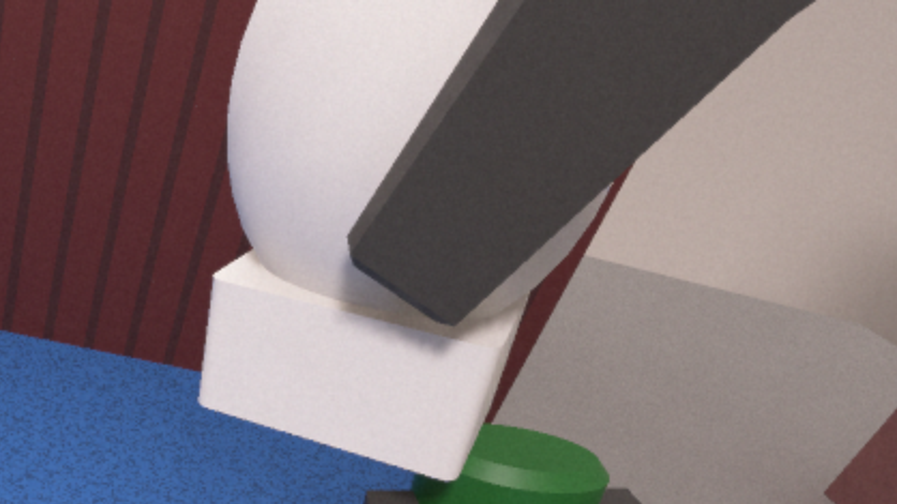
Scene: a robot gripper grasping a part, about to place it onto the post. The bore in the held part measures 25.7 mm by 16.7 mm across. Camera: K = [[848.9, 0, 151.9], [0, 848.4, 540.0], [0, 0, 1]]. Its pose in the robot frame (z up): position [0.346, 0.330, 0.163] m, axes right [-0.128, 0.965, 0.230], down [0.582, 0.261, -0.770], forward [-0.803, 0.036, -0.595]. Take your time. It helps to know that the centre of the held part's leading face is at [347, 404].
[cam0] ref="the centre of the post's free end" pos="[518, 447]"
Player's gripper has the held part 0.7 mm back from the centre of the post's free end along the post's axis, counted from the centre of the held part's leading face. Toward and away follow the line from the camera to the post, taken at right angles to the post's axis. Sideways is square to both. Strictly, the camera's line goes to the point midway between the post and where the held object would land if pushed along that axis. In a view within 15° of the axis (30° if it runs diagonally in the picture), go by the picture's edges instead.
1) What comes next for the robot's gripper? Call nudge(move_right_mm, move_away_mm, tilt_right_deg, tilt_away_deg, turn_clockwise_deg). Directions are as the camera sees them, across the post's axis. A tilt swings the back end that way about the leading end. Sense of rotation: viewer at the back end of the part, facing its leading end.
nudge(24.4, -0.2, -1, -1, -13)
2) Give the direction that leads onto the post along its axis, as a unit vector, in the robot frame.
[0.00, 0.18, -0.98]
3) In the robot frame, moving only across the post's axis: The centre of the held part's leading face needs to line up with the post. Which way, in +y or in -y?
+y
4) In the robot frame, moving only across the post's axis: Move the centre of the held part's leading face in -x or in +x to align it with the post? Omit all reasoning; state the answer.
+x
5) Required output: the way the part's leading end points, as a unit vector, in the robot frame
[0.01, 0.16, -0.99]
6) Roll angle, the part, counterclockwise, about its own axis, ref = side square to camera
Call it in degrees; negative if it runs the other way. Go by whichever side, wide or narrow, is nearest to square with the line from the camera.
-11
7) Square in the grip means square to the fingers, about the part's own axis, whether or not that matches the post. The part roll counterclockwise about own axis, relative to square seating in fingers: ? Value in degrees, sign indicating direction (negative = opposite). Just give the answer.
-20
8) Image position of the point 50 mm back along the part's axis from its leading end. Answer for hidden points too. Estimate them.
[441, 7]
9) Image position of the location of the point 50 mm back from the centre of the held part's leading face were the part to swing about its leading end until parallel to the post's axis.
[430, 6]
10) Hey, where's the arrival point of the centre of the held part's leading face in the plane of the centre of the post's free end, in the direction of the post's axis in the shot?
[346, 408]
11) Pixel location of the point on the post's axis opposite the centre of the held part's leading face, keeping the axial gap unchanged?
[520, 442]
